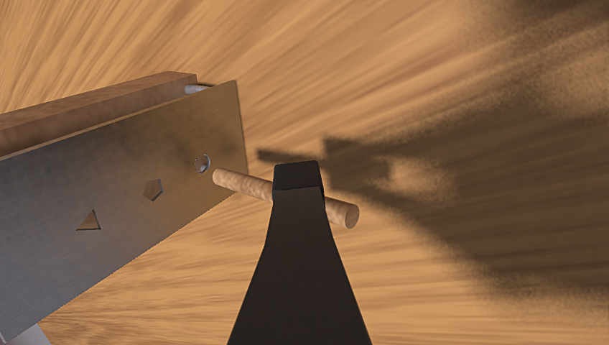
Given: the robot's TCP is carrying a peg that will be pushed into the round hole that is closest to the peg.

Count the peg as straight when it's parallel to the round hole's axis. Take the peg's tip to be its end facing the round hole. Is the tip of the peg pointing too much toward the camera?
No
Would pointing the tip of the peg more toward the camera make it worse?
No
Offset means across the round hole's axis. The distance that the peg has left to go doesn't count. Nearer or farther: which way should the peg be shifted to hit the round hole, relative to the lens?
Nearer
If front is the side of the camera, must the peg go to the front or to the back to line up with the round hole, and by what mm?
To the front, 1.1 mm.
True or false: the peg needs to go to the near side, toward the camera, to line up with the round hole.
True
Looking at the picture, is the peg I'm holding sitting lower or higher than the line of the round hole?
lower
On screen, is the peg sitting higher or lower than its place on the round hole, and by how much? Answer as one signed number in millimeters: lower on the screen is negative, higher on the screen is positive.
-2.9 mm
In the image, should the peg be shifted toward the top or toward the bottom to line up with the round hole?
Toward the top
